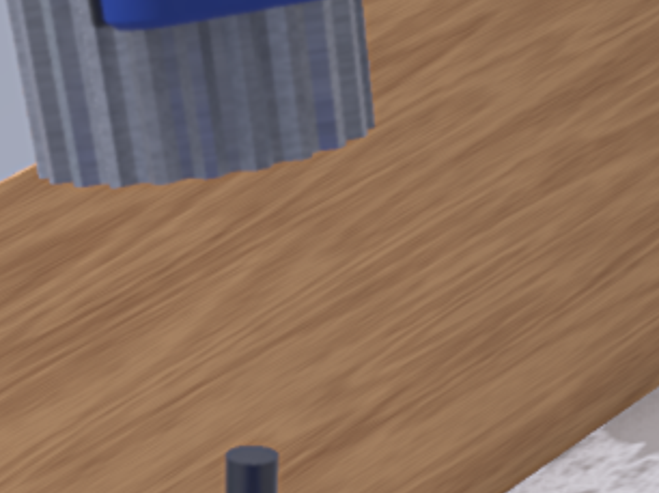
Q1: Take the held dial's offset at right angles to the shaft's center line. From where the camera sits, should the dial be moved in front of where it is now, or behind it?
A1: in front
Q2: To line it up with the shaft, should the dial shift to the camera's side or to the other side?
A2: the camera's side
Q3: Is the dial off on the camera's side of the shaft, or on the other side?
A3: the other side
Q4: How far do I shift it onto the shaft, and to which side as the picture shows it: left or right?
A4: 4.5 mm to the right
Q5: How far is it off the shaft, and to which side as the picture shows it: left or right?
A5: 4.5 mm to the left
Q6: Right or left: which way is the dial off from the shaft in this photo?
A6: It's off to the left.
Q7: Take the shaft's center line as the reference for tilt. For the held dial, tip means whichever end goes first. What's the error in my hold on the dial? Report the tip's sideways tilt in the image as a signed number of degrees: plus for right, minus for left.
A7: 8°
